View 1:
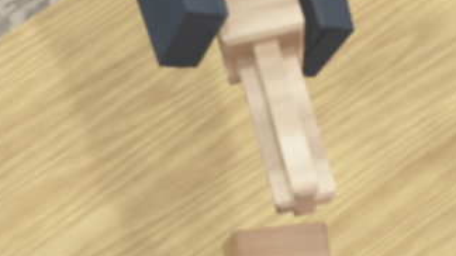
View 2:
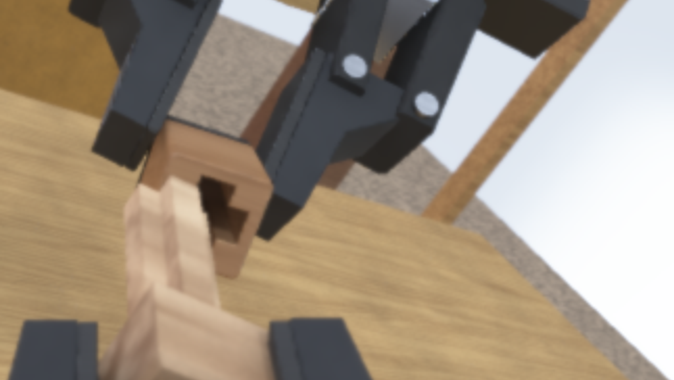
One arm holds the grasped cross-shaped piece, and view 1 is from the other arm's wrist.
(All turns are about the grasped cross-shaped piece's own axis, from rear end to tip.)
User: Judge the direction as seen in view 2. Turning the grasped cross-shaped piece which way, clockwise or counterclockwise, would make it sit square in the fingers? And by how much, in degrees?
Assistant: 28 degrees counterclockwise
